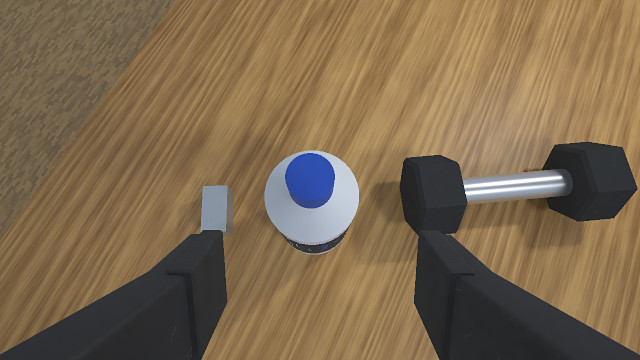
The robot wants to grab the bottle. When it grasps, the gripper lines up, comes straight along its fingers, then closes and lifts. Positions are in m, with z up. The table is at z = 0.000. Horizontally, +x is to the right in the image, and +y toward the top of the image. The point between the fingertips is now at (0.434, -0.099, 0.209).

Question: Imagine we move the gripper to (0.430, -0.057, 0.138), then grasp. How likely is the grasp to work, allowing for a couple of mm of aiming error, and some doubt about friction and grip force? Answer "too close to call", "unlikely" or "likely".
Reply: too close to call

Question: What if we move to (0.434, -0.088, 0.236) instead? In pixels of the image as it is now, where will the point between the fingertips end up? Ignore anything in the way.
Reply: (320, 220)

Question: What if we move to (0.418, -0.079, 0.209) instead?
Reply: (276, 208)

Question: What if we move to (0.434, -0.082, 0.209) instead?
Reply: (322, 215)

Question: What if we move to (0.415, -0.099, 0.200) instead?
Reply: (269, 268)
